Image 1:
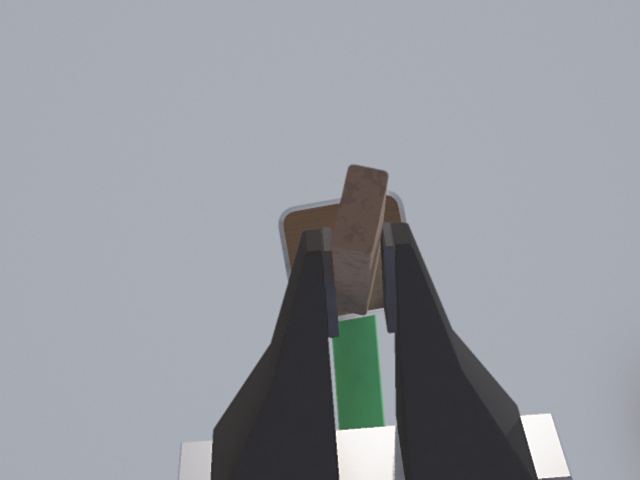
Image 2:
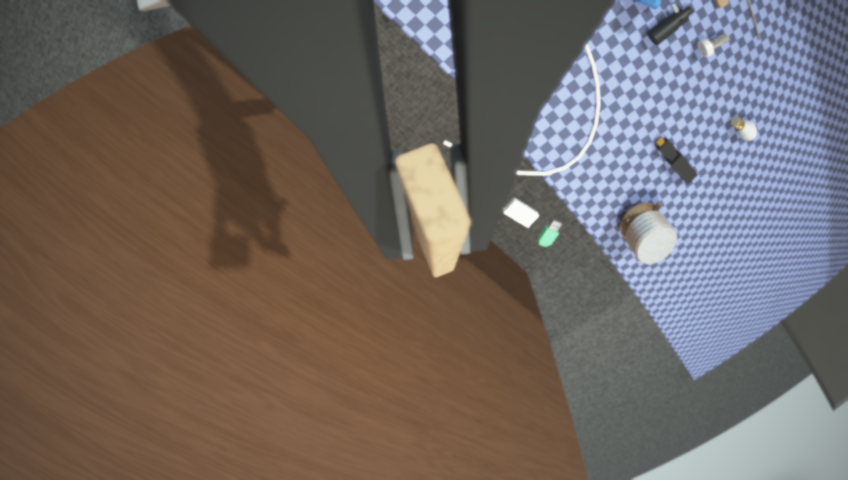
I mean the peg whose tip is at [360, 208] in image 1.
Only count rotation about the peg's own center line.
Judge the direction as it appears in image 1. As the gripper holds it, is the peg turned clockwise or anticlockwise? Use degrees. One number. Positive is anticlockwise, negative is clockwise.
-17

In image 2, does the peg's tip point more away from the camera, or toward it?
away

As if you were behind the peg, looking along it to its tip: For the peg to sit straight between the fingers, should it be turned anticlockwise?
no

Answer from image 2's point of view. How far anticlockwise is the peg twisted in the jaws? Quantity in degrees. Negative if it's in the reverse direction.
17
